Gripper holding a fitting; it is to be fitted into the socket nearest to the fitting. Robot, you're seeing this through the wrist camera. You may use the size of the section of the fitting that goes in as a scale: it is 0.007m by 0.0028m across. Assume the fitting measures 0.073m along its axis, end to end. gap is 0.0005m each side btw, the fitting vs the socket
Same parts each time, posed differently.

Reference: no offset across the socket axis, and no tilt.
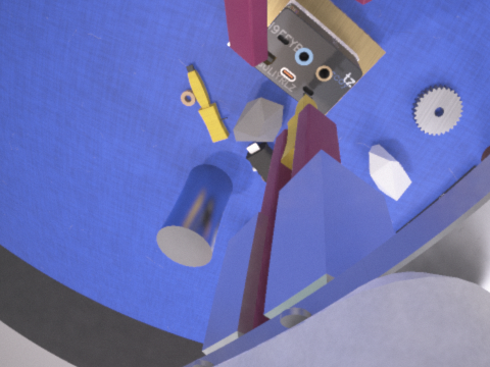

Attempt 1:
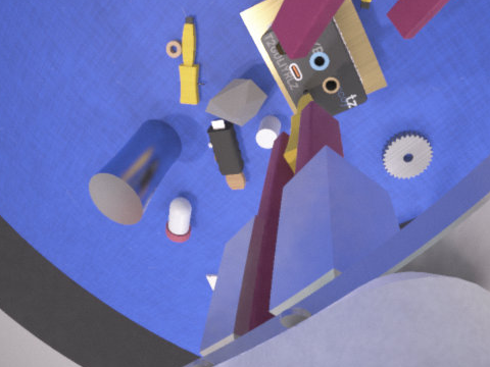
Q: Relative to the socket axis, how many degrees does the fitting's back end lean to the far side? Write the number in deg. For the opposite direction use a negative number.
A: +0.2
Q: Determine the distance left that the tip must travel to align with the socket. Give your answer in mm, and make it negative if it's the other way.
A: 0
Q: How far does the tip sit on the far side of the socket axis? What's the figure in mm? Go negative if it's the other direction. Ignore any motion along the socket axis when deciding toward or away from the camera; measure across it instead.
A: 0
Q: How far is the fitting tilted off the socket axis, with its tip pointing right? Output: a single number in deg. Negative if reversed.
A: +0.3
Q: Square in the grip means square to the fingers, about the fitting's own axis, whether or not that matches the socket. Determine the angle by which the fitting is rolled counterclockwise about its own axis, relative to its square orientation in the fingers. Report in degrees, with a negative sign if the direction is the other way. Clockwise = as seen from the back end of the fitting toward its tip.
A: -23.6
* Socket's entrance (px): (308, 95)
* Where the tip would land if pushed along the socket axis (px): (308, 96)
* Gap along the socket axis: 0 mm

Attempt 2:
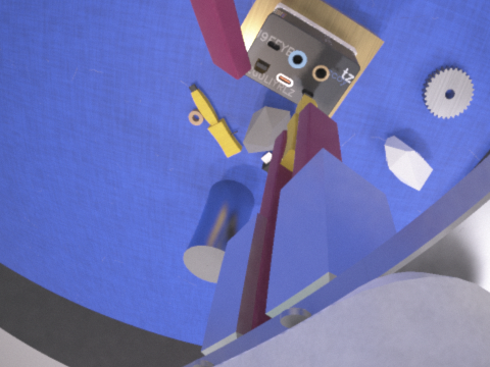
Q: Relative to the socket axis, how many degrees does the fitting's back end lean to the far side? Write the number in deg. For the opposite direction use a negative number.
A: -0.1
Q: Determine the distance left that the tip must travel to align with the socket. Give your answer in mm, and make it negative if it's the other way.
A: 0
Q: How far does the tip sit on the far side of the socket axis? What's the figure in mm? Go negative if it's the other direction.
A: 0
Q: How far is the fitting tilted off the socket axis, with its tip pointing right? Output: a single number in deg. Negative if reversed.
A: 0.0
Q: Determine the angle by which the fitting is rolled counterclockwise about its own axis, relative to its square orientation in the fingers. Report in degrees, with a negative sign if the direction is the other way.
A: +9.2
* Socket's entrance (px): (307, 93)
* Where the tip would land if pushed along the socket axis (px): (308, 93)
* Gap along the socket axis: 5 mm

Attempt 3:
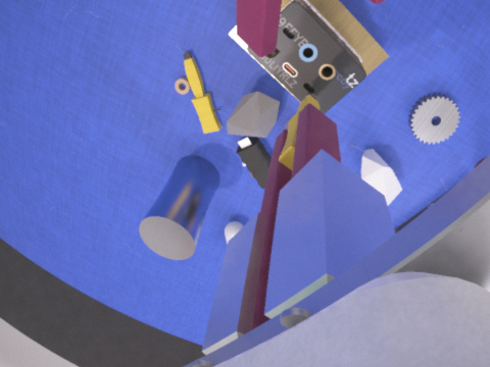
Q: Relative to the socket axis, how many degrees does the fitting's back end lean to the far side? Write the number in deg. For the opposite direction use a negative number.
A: -0.4
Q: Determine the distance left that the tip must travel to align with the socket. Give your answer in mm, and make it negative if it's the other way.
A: +2
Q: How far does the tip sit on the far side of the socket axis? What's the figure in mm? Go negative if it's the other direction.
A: +3
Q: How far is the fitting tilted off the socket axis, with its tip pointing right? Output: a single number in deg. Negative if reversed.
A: +2.4
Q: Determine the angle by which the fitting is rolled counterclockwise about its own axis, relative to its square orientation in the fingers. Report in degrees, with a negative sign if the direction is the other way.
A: 0.0
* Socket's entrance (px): (309, 88)
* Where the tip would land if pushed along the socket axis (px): (311, 94)
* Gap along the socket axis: 5 mm

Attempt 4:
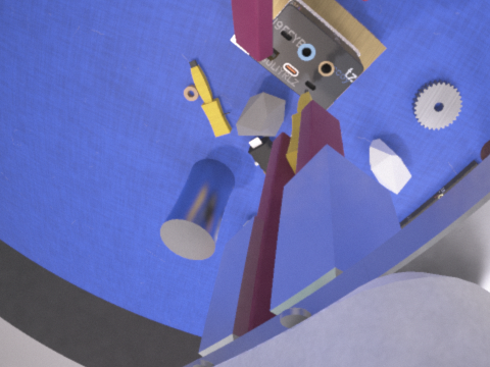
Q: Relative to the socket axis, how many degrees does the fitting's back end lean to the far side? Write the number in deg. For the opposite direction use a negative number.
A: +0.9
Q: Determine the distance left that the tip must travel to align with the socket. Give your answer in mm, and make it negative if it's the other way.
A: -1
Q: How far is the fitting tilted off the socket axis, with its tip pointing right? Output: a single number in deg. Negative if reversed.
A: -0.1
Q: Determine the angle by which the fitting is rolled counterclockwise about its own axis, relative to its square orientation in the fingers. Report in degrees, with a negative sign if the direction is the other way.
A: -28.2
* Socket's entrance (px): (310, 85)
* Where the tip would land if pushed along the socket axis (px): (308, 85)
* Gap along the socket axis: 15 mm

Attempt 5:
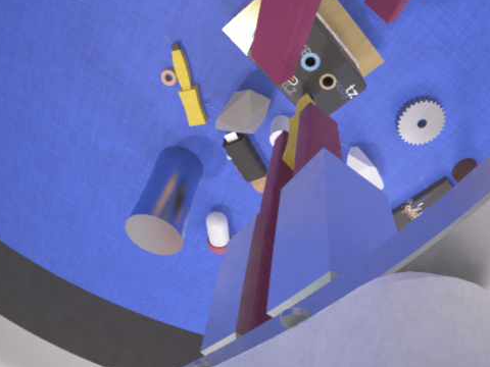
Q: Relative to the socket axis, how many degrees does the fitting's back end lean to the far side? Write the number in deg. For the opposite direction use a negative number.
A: -5.2
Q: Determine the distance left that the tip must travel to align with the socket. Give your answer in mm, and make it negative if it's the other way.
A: 0
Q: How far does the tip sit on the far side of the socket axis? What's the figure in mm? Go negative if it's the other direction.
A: 0
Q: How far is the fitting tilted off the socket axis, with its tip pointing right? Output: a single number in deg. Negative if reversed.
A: +3.3
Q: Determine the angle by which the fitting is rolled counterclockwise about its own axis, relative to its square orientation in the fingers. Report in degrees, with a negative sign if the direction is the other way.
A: -12.2
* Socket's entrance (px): (308, 96)
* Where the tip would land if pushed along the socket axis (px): (307, 96)
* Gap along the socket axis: 1 mm
